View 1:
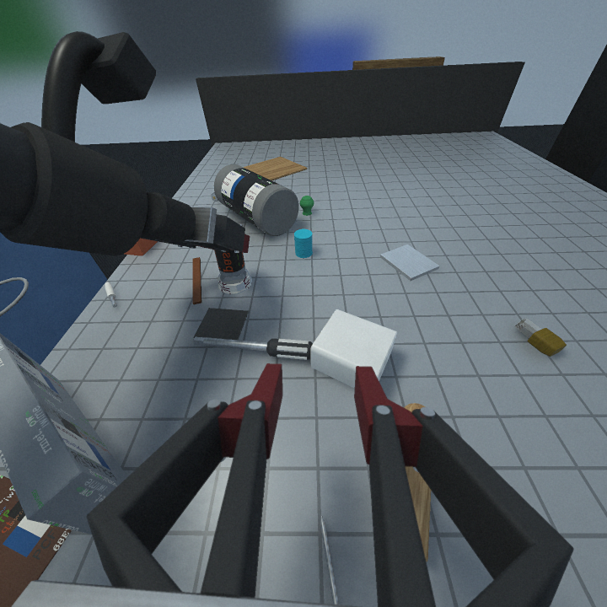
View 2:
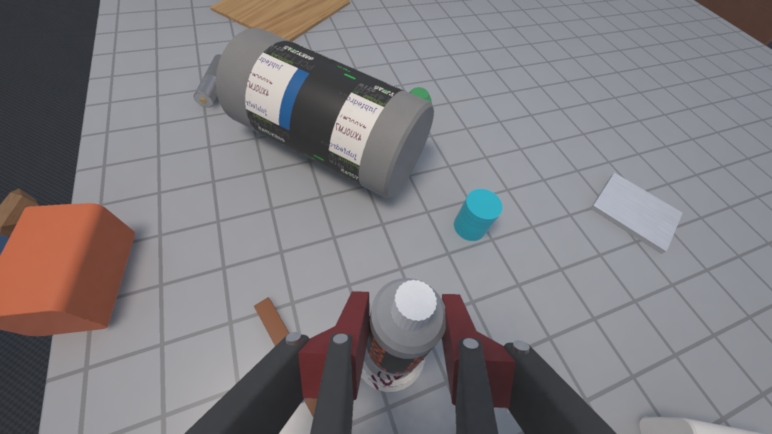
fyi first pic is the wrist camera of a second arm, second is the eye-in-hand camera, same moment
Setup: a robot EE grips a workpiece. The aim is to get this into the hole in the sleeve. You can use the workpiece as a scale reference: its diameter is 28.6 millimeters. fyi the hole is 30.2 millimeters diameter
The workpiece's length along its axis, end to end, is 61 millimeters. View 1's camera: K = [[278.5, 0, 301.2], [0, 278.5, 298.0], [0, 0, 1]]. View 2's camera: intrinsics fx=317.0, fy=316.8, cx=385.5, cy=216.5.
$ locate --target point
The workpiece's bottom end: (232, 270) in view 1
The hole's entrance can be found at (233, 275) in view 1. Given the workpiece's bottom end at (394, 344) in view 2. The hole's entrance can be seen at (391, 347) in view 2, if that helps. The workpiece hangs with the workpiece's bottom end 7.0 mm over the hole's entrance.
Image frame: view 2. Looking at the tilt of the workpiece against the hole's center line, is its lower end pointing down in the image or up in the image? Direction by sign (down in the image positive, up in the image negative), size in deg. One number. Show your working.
Lower end at (394, 344)
50 mm back along its center line: (410, 310)
If it were straight, that would be at (410, 320)
The difference has a component of 10.2 px up in the image
At about 2.81 px/mm, that's 10.2 / 2.81 = 3.6 mm
Its back end leans asin(3.6 / 50) = 4° that way, so its lower end points down in the image
Answer: 4

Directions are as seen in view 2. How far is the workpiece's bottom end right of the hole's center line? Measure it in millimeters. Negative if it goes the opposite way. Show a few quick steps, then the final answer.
Lower end at (394, 344), hole at (391, 347)
Gap along the axis ≈ 7.0 mm
Pushed straight in, it lands at (392, 347)
Its miss has a component of 1.5 px right
Scale that way ≈ 1.95 px/mm
Offset = 1.5 / 1.95 = 0.8 mm
Answer: 0.8
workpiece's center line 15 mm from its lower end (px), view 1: (230, 259)
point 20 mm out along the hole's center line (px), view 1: (229, 261)
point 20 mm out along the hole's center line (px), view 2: (395, 339)
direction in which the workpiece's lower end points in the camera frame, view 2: [-0.10, 0.58, 0.81]
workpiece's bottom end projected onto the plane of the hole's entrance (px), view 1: (234, 275)

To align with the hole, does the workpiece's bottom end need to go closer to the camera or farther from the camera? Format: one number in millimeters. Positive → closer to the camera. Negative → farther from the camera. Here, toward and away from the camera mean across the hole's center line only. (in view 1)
-0.4
